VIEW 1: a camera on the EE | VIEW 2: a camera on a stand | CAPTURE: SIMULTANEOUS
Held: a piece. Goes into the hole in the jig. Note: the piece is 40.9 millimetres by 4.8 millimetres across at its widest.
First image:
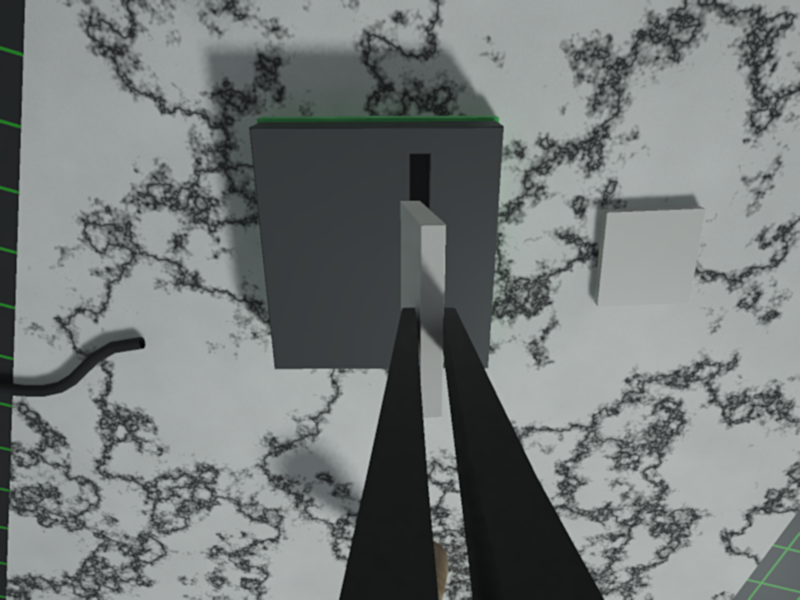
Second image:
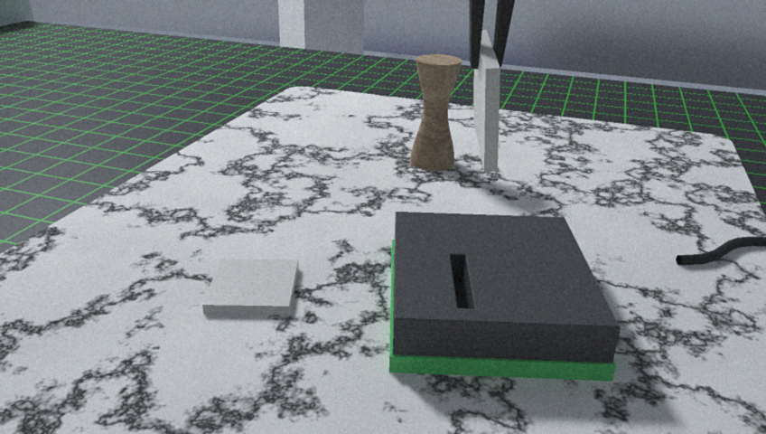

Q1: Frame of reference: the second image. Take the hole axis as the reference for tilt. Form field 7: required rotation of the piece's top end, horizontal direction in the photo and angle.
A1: Right, 5°

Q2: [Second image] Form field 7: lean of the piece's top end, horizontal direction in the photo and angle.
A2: Left, 5°

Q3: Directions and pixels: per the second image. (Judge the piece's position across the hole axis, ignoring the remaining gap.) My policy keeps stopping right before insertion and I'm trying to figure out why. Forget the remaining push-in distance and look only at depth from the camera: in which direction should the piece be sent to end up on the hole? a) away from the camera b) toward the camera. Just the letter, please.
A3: b

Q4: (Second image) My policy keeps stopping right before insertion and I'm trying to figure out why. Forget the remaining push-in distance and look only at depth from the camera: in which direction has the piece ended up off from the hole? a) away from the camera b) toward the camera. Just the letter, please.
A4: a

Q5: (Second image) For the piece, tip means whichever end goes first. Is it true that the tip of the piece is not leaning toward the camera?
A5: Yes

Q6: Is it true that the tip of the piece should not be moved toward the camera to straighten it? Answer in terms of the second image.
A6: No

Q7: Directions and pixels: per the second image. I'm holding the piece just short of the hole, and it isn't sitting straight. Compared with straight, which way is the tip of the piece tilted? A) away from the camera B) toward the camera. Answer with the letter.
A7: A

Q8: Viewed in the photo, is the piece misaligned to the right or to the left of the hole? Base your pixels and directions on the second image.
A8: Right

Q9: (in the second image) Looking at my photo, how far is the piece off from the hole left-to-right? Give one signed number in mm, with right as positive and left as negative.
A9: +4.0 mm
